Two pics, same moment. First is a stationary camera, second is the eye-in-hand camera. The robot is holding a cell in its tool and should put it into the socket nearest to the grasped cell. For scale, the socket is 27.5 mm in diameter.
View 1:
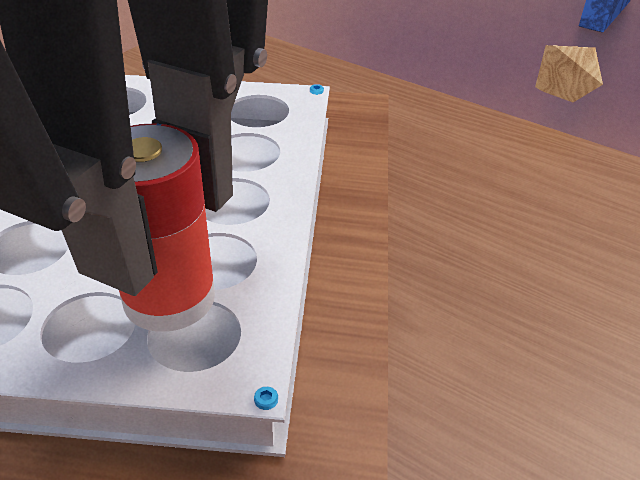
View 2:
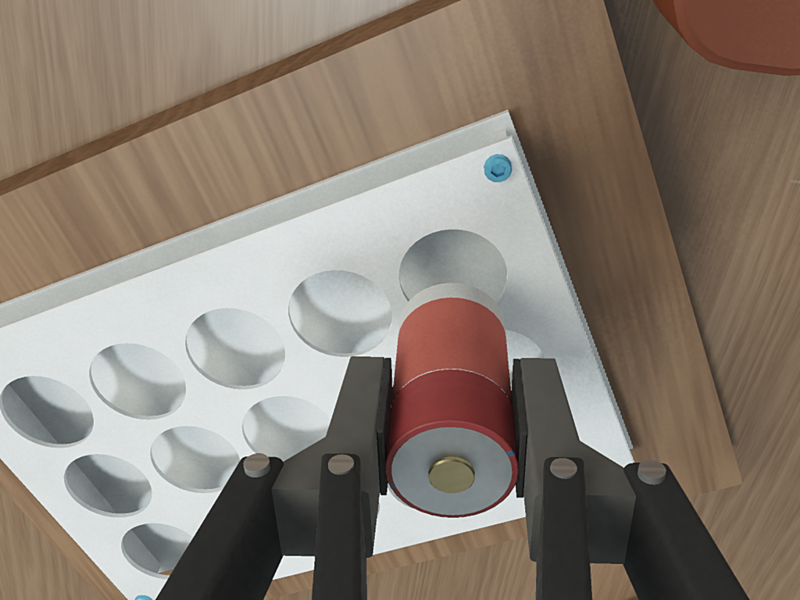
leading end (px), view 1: (169, 297)
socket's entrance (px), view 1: (194, 334)
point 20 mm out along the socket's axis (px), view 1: (187, 286)
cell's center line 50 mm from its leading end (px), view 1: (142, 151)
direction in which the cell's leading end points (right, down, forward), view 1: [-0.01, 0.75, 0.66]
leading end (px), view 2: (451, 327)
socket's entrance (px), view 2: (452, 277)
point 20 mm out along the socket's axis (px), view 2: (452, 321)
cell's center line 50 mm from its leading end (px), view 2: (451, 472)
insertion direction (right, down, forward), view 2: [0.05, -0.54, 0.84]
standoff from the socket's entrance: 11.7 mm
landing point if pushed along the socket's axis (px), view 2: (452, 301)
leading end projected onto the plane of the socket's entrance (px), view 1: (174, 324)
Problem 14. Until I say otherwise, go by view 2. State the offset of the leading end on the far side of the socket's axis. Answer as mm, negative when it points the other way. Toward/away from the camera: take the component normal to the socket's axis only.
7.3
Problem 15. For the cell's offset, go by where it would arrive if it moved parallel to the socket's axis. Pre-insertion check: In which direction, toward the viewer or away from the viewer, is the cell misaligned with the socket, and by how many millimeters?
Away from the viewer, 7.3 mm
